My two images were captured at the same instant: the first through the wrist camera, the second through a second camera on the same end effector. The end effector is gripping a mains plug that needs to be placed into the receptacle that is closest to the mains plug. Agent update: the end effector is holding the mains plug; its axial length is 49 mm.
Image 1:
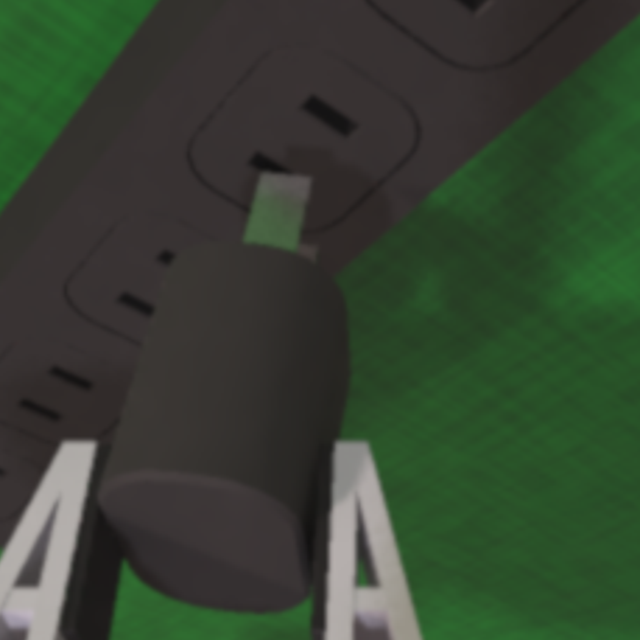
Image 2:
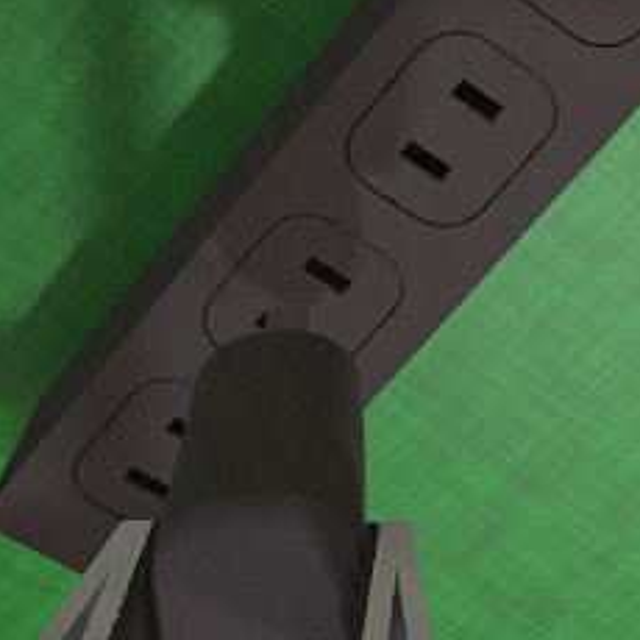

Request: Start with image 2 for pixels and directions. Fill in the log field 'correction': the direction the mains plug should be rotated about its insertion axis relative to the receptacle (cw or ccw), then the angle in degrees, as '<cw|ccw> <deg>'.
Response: cw 39

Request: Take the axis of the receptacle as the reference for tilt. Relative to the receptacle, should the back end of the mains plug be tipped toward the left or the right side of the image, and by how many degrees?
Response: Toward the left side, 4 degrees

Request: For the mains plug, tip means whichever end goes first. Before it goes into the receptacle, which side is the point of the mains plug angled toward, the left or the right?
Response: It's angled toward the left.

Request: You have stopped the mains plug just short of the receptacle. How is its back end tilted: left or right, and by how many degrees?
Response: Right, 4°

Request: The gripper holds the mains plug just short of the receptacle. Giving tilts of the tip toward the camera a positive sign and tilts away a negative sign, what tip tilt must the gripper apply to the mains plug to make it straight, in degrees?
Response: +4°

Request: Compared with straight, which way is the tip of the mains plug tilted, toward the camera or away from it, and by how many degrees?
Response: Away from the camera, 4°

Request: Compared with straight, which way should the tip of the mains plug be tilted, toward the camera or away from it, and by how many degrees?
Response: Toward the camera, 4°

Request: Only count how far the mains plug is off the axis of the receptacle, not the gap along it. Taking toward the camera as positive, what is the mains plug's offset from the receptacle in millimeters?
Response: 0.9 mm

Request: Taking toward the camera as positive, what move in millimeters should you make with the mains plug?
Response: -0.9 mm
